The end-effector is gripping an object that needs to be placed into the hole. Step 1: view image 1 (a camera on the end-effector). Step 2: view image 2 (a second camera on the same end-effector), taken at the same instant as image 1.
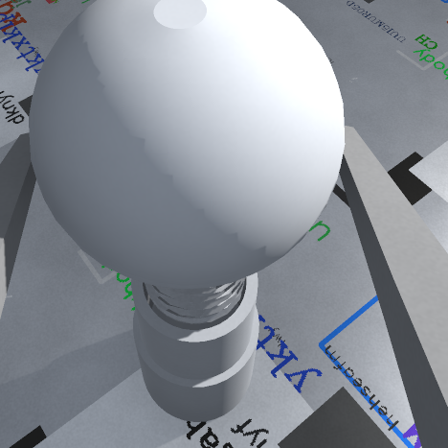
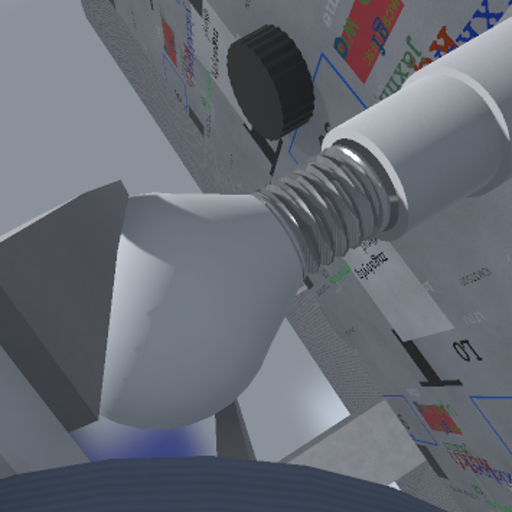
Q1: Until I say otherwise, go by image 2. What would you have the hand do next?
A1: It's lined up and straight, so guide it straight in.
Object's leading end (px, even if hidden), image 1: (194, 276)
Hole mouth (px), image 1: (194, 278)
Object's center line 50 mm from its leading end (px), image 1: (188, 158)
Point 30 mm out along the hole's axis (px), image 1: (192, 216)
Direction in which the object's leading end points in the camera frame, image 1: [0.04, 0.65, 0.76]
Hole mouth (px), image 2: (360, 186)
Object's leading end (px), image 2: (356, 188)
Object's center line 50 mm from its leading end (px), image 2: (189, 290)
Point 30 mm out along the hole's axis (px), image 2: (261, 245)
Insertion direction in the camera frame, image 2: [0.86, -0.51, 0.09]
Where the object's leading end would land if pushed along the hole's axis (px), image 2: (360, 186)
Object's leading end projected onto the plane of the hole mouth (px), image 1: (195, 278)
